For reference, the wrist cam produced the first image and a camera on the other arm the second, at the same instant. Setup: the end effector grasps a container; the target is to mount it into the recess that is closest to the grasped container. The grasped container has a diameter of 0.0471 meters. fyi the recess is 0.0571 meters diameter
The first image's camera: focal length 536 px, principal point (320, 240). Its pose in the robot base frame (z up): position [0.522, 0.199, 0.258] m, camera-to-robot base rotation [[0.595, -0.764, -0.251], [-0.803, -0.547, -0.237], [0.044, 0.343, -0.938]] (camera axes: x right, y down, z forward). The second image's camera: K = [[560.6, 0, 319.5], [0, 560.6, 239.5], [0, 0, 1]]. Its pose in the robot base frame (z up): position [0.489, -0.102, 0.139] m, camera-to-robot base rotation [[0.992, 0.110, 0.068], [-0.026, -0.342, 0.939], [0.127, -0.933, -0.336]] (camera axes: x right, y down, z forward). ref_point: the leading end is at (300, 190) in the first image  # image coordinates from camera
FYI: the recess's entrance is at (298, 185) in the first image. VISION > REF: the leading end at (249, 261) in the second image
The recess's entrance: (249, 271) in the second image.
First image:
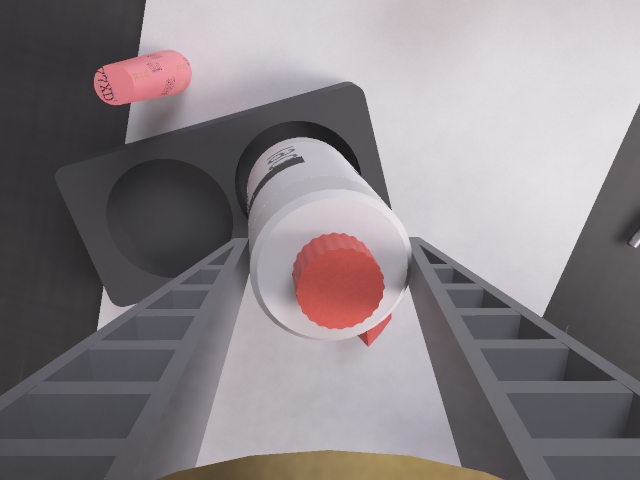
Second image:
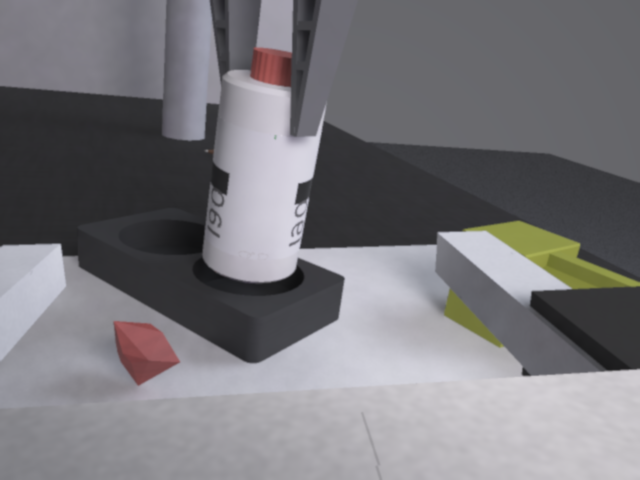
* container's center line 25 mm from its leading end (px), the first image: (307, 206)
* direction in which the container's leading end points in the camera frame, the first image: [-0.14, -0.34, 0.93]
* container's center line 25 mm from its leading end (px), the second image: (256, 216)
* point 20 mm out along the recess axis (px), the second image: (252, 234)
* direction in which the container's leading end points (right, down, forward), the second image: [-0.18, 0.90, 0.40]
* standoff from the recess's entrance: 5.6 mm
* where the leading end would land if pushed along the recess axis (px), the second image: (248, 272)
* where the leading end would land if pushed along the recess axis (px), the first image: (300, 187)
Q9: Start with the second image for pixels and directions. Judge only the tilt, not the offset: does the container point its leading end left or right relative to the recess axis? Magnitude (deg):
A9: 2.9 degrees left
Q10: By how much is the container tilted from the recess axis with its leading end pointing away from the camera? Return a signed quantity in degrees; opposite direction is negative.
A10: +4.4
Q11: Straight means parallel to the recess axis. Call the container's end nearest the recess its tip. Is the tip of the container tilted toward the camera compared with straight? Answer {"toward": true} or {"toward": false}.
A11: {"toward": false}
